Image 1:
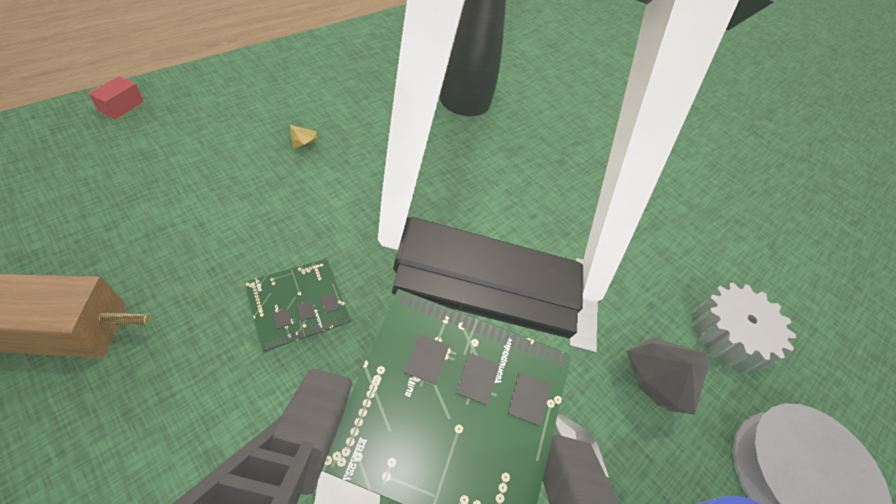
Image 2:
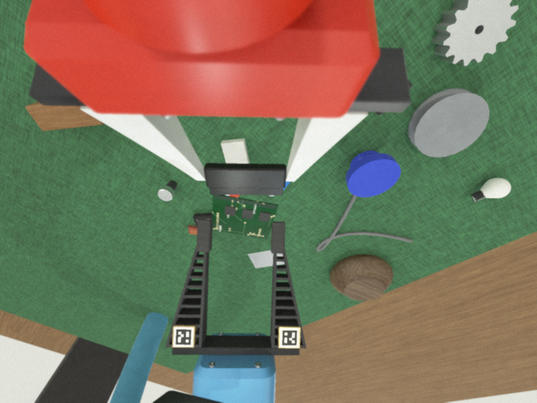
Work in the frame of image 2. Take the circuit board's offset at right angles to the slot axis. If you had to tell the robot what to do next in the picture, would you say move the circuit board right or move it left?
I'd say move it right.
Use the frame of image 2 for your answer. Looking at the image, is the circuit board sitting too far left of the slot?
Yes
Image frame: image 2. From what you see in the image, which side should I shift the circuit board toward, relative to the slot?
The right
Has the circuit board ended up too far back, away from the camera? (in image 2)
No
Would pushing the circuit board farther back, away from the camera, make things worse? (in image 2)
No
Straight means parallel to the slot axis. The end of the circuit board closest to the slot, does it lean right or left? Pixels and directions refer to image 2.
It leans right.
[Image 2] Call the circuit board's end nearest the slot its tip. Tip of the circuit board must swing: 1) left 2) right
1
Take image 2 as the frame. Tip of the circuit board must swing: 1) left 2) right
1
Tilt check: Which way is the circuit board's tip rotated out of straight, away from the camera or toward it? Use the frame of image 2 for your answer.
The tip is rotated 8° toward the camera.
